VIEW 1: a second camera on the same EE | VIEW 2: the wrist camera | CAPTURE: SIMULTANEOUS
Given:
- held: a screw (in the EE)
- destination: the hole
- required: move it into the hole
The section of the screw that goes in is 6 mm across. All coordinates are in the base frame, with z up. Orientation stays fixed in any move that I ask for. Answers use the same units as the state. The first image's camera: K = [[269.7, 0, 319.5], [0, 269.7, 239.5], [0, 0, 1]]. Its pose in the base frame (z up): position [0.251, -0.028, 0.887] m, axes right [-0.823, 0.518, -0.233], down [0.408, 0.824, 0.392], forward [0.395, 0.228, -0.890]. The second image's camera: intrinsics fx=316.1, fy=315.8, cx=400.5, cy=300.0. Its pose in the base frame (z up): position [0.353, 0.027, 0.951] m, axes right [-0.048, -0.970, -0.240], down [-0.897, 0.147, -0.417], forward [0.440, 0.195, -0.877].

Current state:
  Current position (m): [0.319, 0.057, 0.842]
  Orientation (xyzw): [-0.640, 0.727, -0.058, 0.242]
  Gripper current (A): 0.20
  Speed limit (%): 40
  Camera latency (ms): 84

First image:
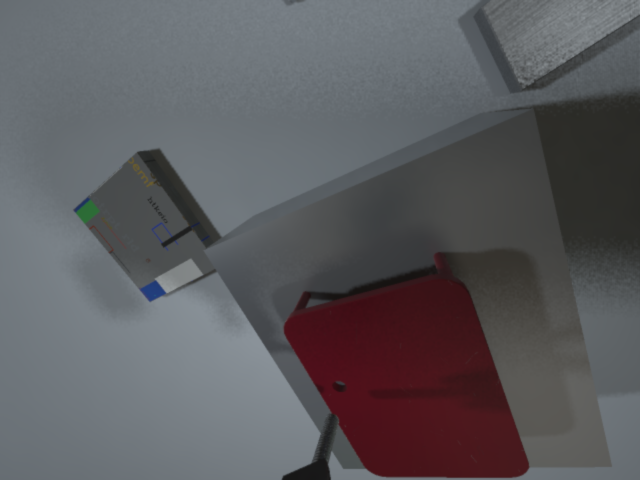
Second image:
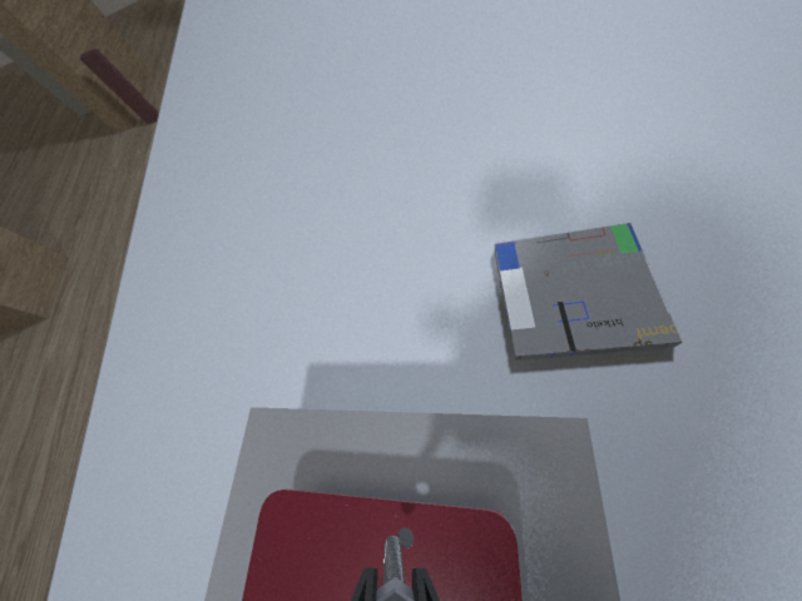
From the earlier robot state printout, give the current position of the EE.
[0.319, 0.057, 0.842]

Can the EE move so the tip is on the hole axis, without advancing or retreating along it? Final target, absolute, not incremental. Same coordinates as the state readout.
[0.318, 0.056, 0.842]
